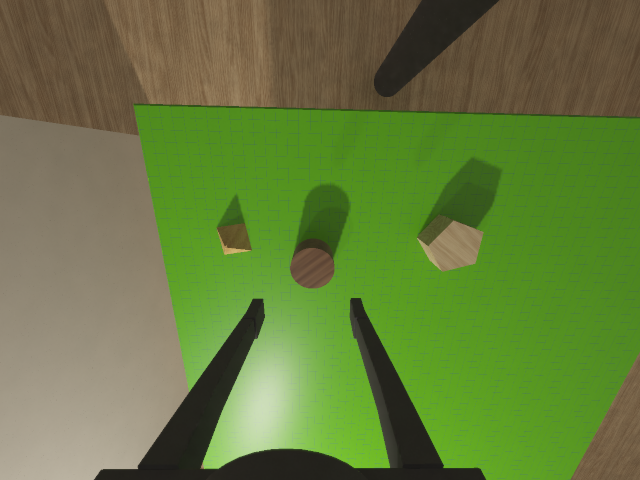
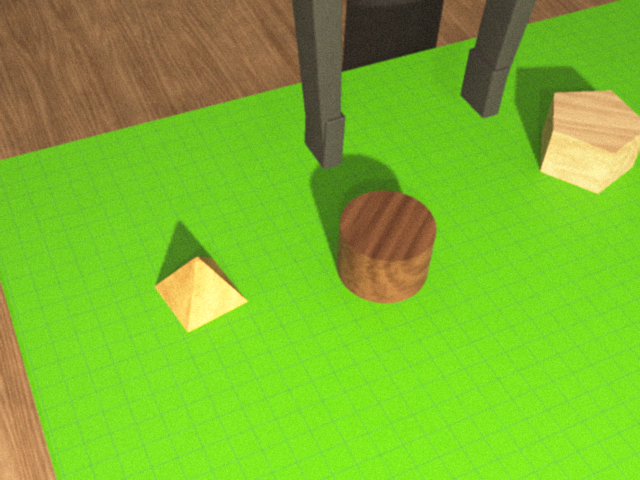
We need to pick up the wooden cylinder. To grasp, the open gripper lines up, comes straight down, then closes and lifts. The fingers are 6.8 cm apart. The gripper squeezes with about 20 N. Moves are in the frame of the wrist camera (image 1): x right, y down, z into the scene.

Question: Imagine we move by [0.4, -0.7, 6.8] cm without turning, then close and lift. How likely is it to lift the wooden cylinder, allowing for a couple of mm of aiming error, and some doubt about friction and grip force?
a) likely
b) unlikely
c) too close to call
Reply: c

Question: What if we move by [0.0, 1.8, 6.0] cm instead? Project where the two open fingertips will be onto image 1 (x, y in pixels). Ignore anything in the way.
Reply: [277, 308] and [342, 308]

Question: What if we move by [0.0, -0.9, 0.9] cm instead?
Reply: [266, 294] and [348, 293]

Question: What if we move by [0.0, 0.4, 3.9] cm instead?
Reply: [273, 300] and [344, 300]

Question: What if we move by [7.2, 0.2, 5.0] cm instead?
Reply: [347, 296] and [414, 295]

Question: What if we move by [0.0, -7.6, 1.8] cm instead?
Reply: [269, 215] and [347, 214]

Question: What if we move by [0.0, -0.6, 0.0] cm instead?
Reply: [264, 301] and [349, 300]

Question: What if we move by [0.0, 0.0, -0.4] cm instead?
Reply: [263, 309] and [350, 309]

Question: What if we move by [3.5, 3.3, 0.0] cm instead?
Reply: [308, 349] and [393, 349]
